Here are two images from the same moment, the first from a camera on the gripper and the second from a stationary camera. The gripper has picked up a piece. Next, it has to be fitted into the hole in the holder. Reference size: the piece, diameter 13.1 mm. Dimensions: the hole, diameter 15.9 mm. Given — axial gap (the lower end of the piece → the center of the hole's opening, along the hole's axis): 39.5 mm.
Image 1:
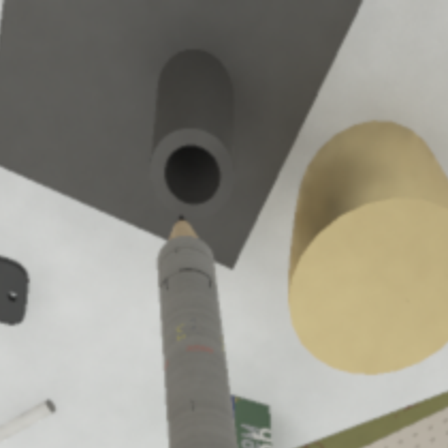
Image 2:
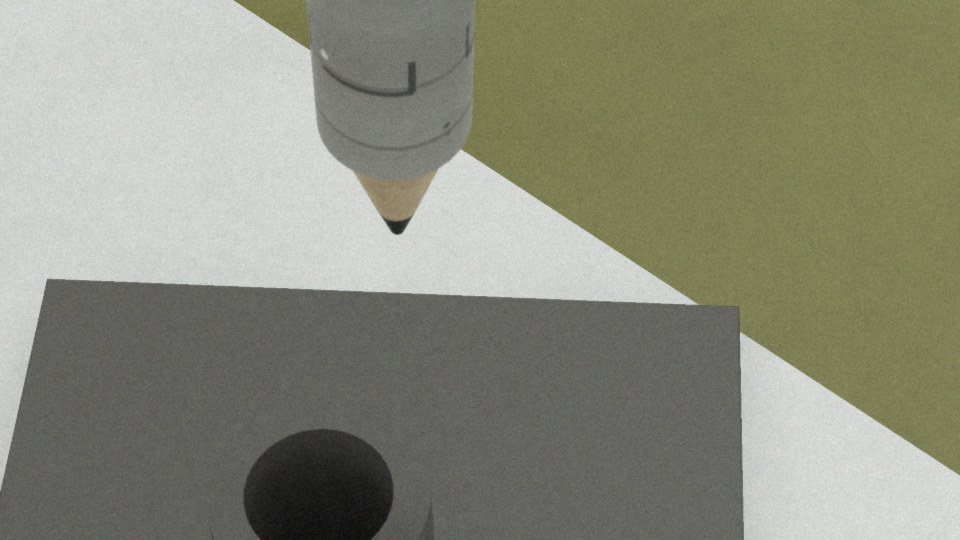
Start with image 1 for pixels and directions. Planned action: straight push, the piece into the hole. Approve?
No. Swing the piece's back end 5° left, pivoting on its leading end. Shift the piece 2.4 mm right and 11.0 mm to the far side. Then guide it straight in.
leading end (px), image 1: [181, 217]
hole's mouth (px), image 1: [192, 175]
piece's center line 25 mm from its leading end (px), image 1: [187, 283]
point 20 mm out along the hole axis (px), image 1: [190, 217]
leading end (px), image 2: [397, 229]
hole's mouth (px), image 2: [318, 493]
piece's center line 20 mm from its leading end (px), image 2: [393, 100]
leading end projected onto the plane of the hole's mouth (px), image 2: [413, 449]
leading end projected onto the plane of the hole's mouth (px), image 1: [185, 131]

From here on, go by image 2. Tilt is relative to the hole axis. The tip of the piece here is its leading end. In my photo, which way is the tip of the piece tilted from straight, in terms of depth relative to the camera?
Away from the camera
